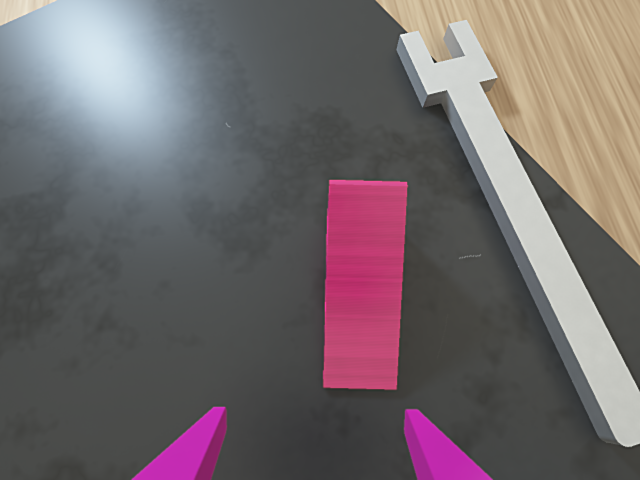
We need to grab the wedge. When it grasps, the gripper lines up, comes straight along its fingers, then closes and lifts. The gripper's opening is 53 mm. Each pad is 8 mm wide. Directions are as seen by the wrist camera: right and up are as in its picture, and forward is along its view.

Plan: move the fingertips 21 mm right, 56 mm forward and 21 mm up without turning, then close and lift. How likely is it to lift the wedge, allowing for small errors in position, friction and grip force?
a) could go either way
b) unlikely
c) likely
a

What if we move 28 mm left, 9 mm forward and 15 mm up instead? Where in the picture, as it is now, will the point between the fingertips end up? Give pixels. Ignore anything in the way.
(227, 359)

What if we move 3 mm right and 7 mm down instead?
(325, 441)
